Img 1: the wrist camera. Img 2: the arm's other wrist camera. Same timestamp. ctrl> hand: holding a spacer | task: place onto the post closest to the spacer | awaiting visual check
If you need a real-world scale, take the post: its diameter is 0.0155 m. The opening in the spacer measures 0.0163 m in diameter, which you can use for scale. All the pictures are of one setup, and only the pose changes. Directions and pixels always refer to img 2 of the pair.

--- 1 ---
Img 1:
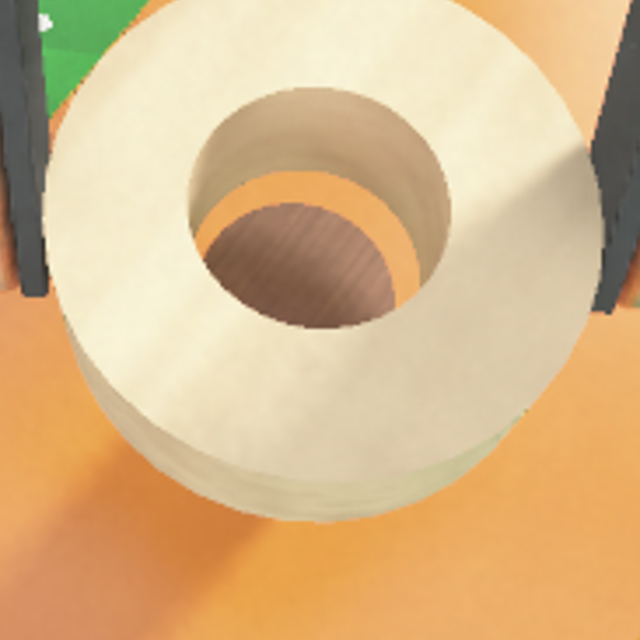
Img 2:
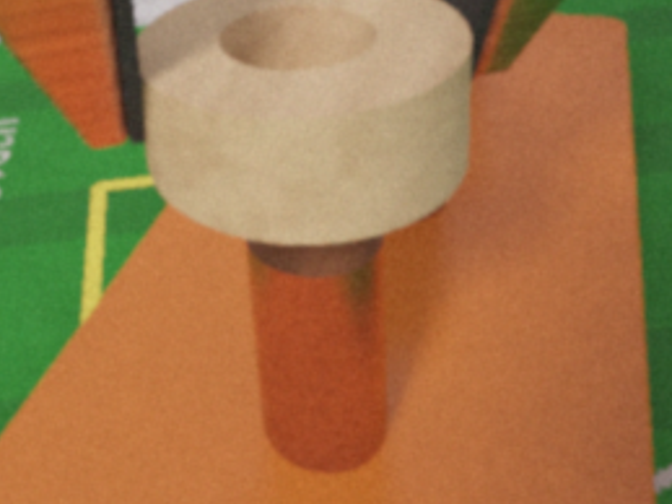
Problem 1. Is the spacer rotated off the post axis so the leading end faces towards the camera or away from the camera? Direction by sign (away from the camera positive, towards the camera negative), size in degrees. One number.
0

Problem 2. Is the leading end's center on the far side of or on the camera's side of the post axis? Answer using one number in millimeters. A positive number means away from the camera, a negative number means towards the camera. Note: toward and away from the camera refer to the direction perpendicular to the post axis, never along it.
1.9

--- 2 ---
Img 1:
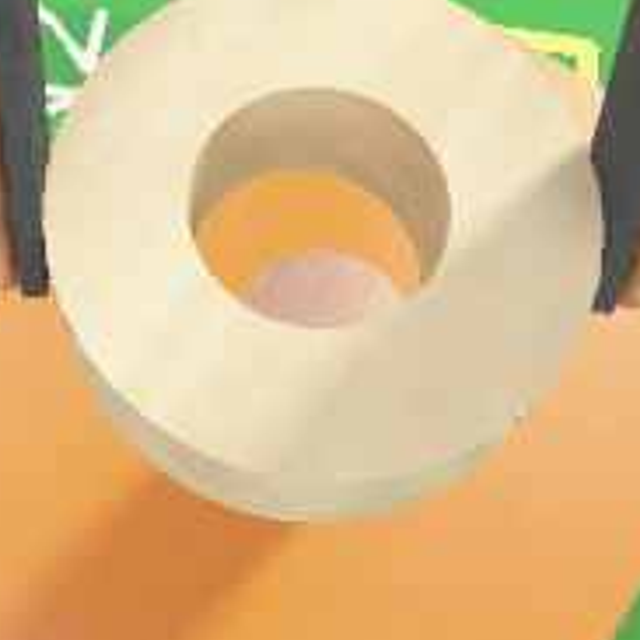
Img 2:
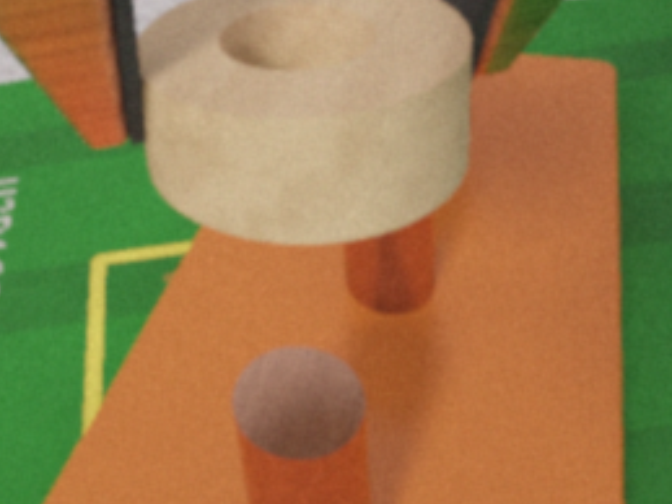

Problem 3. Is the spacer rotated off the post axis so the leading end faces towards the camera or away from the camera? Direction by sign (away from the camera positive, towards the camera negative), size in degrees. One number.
-4

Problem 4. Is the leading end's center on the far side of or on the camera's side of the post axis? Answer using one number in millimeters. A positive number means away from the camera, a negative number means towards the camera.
8.8

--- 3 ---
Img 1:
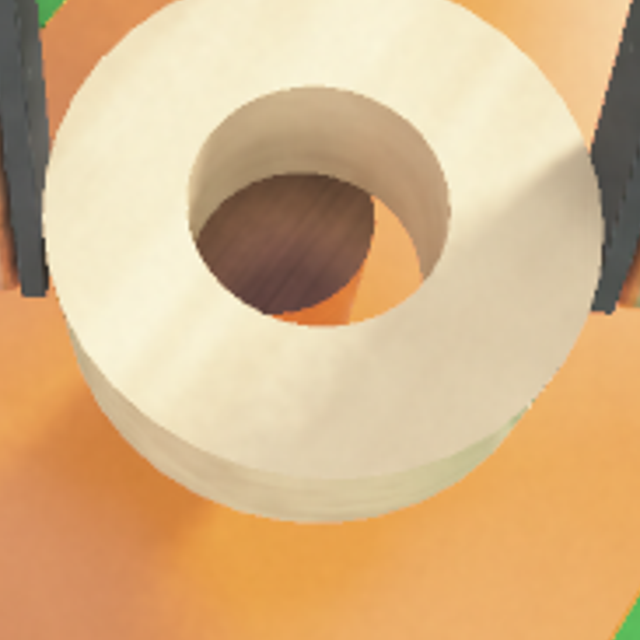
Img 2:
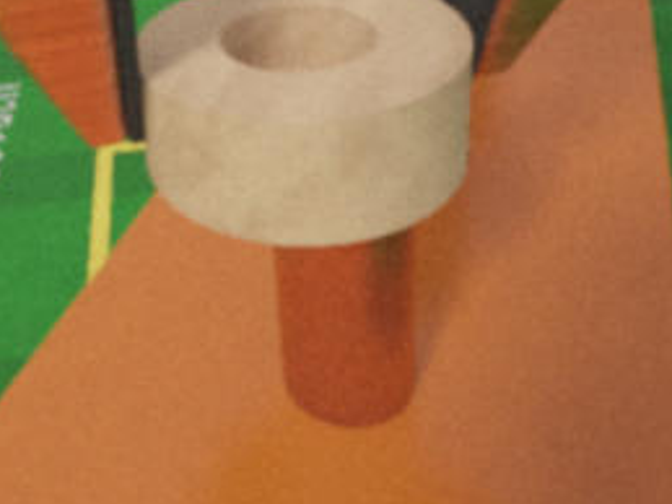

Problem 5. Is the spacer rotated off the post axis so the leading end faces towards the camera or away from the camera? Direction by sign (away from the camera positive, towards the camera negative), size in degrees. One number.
0

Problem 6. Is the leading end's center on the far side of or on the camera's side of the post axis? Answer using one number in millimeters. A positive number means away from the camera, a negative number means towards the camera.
3.9

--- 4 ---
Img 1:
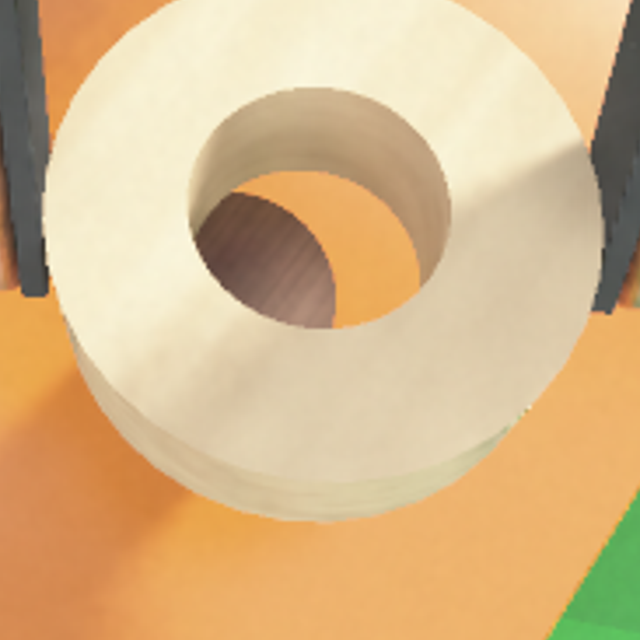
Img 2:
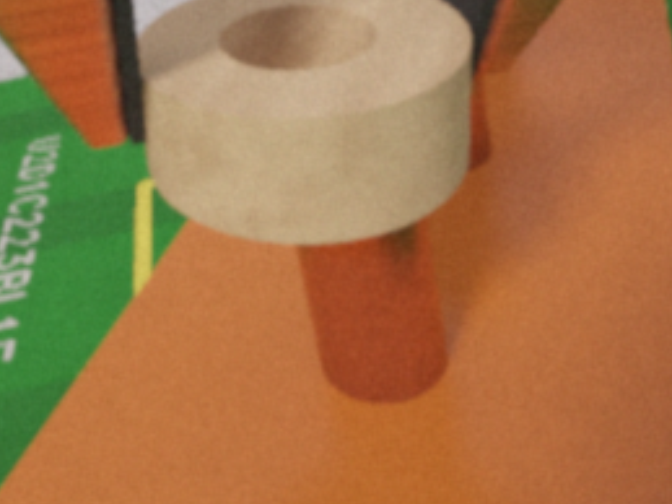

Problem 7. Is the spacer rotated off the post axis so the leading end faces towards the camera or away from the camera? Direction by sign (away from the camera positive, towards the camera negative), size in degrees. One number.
4

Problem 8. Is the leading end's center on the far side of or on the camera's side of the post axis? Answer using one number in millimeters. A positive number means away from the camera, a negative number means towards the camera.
-2.1

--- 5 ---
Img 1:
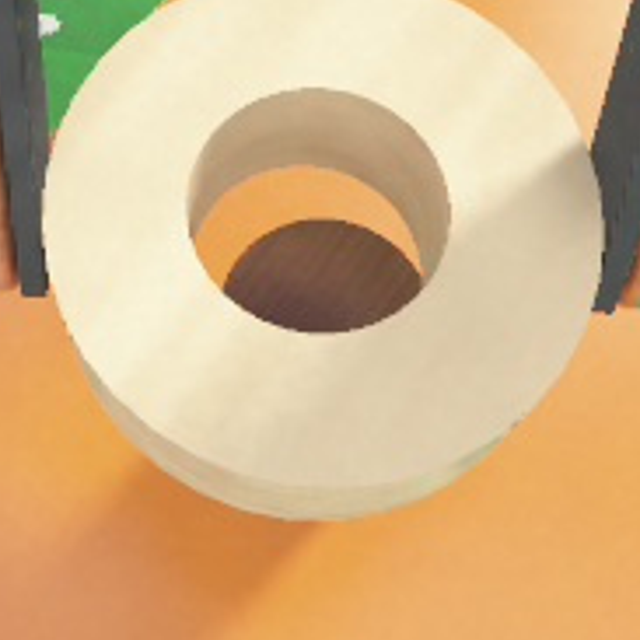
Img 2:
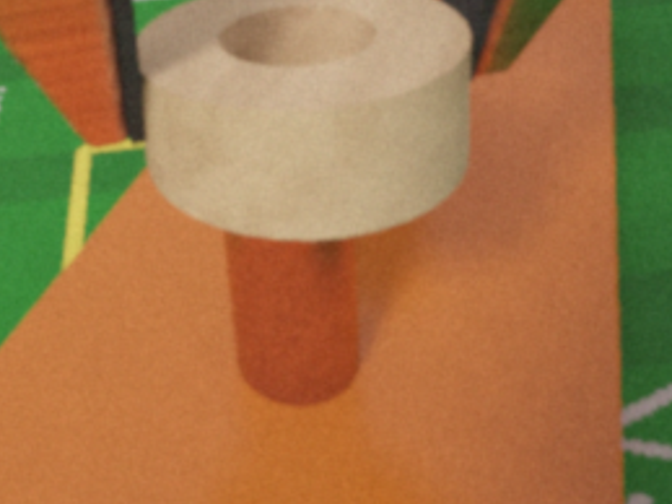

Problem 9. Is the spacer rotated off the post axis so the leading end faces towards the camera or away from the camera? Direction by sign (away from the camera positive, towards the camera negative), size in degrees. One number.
-2

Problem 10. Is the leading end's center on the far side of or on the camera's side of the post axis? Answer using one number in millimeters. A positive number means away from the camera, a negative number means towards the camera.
-1.7

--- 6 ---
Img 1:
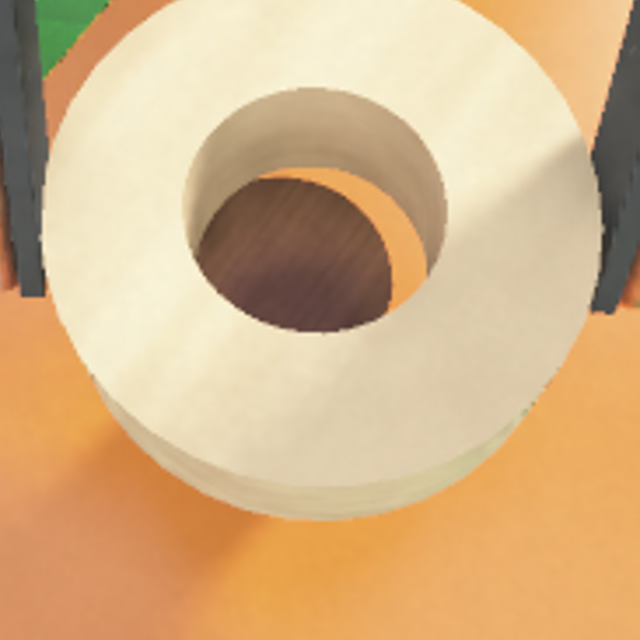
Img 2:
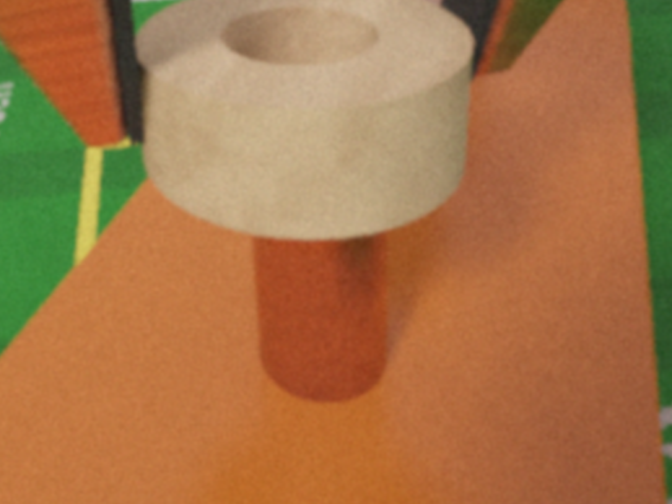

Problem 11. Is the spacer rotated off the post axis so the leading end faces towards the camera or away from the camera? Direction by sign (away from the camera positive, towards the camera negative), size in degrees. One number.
-1

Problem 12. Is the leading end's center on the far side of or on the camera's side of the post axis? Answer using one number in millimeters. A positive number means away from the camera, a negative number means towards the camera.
-0.6
